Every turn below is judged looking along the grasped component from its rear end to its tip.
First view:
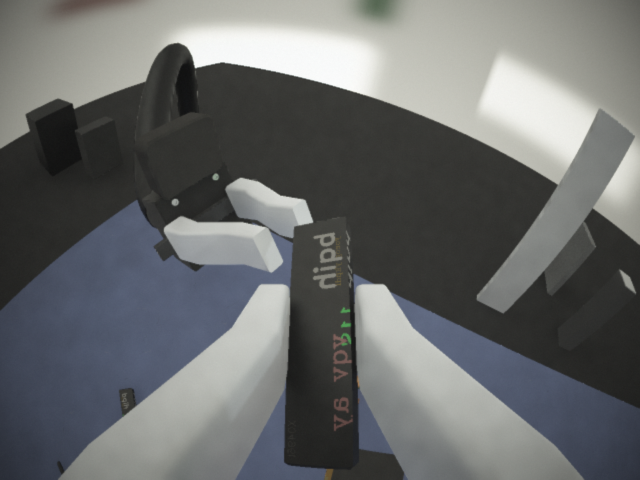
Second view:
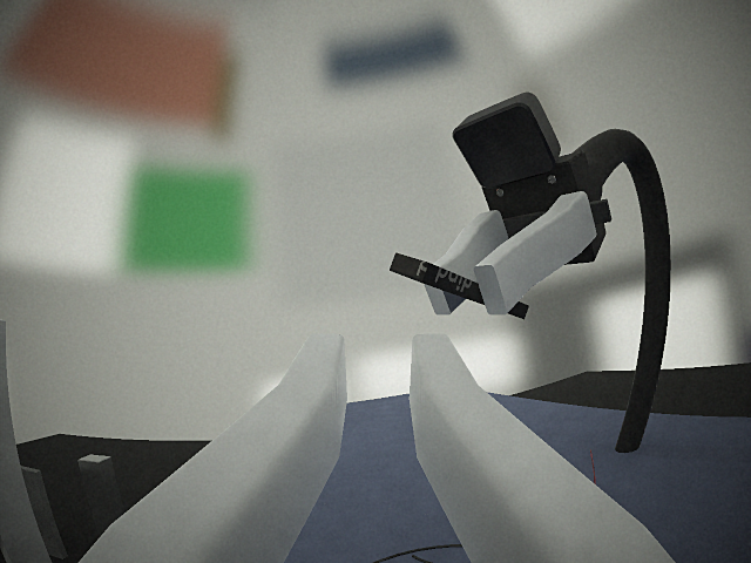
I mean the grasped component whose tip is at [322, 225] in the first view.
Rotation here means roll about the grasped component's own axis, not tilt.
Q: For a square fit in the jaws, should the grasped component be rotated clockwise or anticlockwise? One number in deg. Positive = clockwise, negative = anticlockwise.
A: +18
